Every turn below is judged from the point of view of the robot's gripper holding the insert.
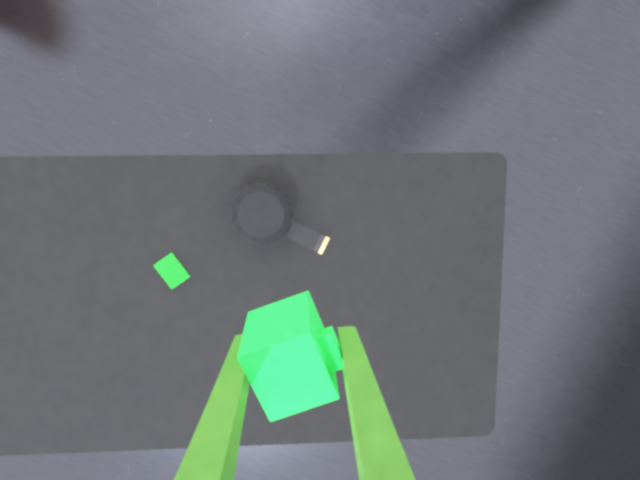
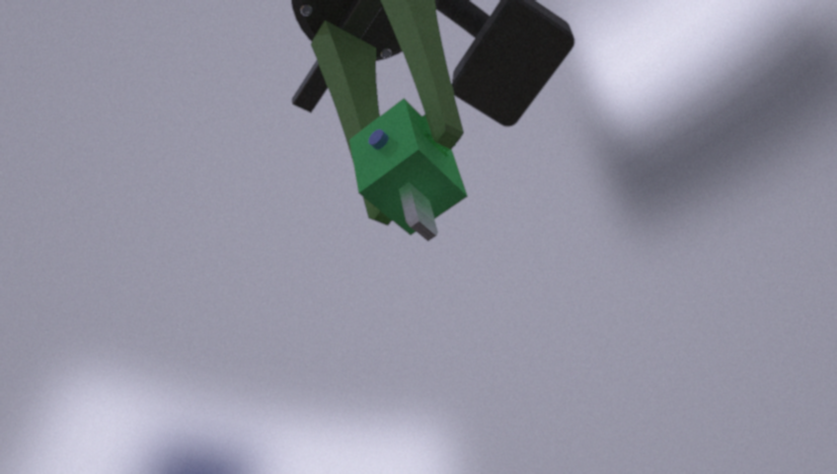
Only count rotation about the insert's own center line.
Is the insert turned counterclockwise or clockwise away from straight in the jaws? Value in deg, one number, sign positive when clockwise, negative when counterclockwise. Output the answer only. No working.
-17
